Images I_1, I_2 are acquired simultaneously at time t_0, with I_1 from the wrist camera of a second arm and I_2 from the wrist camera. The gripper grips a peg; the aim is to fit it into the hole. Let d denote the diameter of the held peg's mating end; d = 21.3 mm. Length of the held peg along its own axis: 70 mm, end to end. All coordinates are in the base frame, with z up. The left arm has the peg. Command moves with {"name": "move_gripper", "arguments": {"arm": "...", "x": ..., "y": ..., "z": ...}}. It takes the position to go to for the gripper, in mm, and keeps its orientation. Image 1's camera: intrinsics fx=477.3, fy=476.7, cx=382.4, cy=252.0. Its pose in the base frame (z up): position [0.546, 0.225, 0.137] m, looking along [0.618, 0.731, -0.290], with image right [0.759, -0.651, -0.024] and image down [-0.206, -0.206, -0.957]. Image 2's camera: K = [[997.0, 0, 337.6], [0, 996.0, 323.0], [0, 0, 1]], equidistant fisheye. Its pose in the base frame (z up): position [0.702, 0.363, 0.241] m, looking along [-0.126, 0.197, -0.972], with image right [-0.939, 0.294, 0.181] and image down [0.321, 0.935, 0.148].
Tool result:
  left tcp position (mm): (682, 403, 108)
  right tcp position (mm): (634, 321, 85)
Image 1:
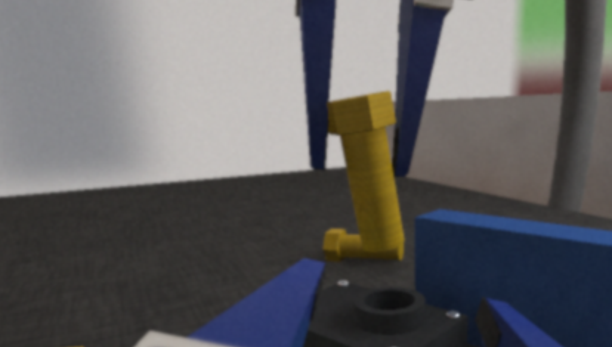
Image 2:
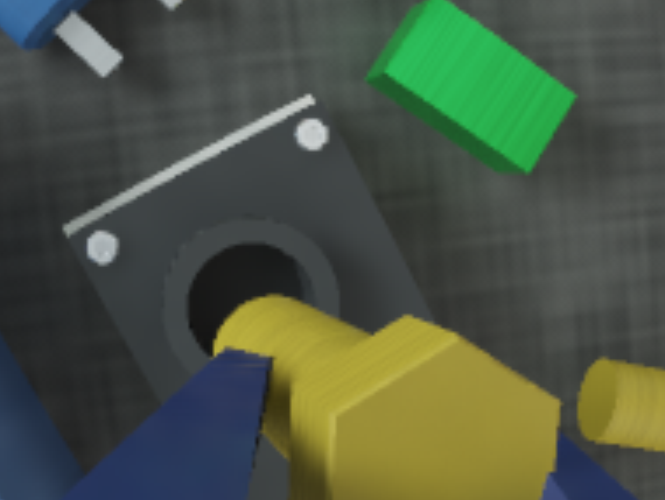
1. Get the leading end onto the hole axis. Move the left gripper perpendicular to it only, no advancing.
{"name": "move_gripper", "arguments": {"arm": "left", "x": 681, "y": 398, "z": 108}}
